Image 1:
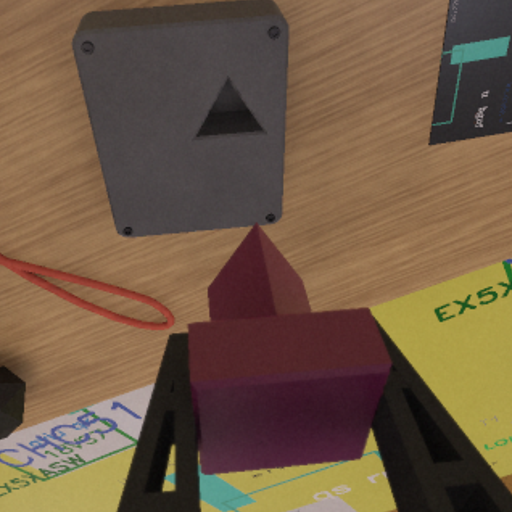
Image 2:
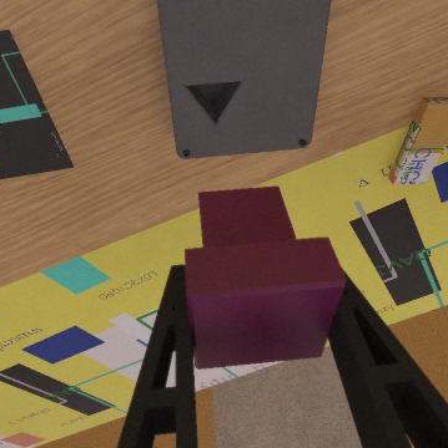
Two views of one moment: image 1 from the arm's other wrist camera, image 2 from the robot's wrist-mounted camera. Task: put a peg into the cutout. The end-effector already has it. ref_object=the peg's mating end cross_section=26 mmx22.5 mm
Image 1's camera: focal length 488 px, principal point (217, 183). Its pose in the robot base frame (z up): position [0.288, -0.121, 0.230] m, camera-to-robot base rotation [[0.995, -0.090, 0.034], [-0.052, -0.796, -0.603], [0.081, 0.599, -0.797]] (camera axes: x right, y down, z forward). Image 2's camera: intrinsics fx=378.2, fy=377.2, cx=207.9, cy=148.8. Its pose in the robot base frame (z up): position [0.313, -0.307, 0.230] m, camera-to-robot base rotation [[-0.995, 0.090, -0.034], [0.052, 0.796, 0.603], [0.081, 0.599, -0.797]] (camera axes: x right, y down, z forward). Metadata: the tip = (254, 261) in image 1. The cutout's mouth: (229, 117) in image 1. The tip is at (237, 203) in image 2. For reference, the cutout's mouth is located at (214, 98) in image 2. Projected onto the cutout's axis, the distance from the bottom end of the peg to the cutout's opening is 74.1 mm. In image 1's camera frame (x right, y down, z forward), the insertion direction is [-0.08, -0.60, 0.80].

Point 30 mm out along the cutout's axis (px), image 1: (238, 161)
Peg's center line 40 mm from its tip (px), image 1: (283, 408)
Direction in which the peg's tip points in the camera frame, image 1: [-0.08, -0.60, 0.80]
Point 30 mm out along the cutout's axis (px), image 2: (221, 132)
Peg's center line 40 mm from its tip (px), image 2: (260, 316)
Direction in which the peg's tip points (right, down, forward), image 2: [-0.08, -0.60, 0.80]
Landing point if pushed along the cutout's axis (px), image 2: (216, 95)
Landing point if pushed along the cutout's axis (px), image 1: (227, 121)
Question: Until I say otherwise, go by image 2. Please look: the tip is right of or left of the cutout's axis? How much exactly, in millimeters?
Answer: Right, 1.0 mm
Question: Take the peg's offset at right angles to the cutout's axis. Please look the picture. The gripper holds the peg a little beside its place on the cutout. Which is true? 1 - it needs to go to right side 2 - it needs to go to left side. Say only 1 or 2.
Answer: 2
